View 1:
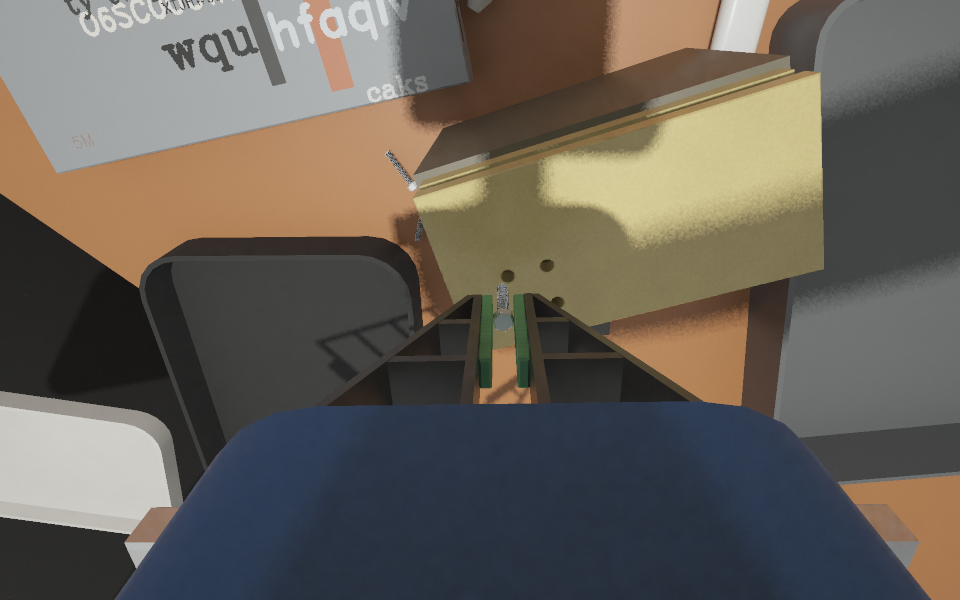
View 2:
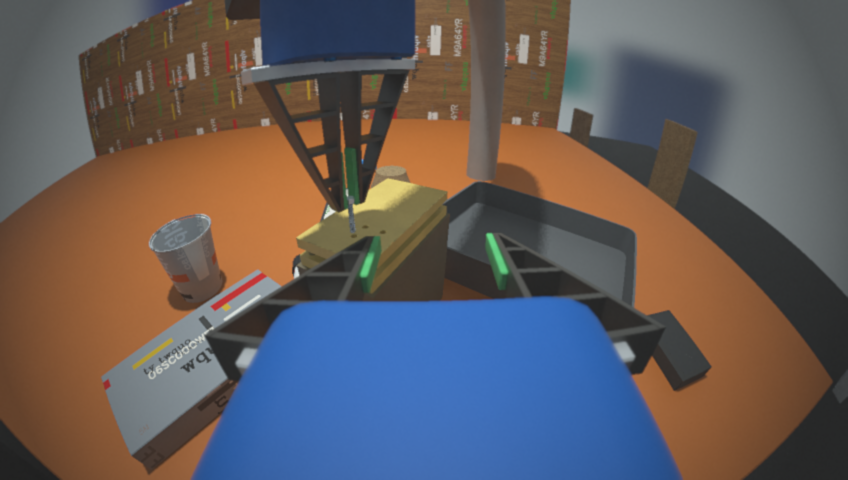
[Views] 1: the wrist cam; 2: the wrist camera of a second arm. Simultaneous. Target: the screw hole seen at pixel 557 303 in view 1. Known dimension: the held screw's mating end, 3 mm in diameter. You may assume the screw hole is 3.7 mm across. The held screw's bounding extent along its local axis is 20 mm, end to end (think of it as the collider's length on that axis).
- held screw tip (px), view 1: [502, 288]
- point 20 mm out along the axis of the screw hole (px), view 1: [565, 341]
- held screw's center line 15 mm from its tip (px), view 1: [503, 313]
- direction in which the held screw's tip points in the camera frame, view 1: [0.03, -0.43, 0.90]
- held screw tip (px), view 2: [352, 231]
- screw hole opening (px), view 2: [382, 231]
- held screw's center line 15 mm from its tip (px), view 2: [350, 206]
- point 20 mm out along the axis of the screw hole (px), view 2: [381, 198]
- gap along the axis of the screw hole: 3.8 mm
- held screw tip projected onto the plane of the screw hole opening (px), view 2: [353, 237]
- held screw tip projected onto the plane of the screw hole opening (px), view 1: [502, 282]
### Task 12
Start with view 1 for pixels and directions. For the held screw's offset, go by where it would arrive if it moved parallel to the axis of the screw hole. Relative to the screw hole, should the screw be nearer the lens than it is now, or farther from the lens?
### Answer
Farther
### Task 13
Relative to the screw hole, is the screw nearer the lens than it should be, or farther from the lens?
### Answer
Nearer
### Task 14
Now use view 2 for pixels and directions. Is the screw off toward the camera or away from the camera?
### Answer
toward the camera
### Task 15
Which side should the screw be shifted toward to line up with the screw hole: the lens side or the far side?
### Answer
the far side
